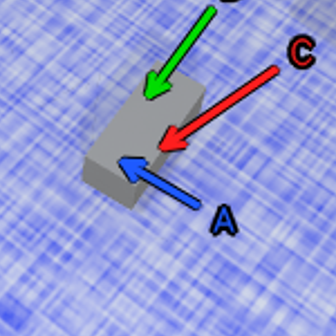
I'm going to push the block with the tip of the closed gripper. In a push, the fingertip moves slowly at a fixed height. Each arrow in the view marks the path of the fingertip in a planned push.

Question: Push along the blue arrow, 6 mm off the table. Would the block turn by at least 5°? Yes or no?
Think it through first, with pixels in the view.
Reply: The push goes from (196, 205) to (123, 162).
In the view, it goes mostly left.
The center of mass is at (144, 133). Projected to the push's height, it's at (143, 137).
The push's line passes below the center of mass.
Pushing left, below the center of mass, turns it clockwise.
Answer: Yes
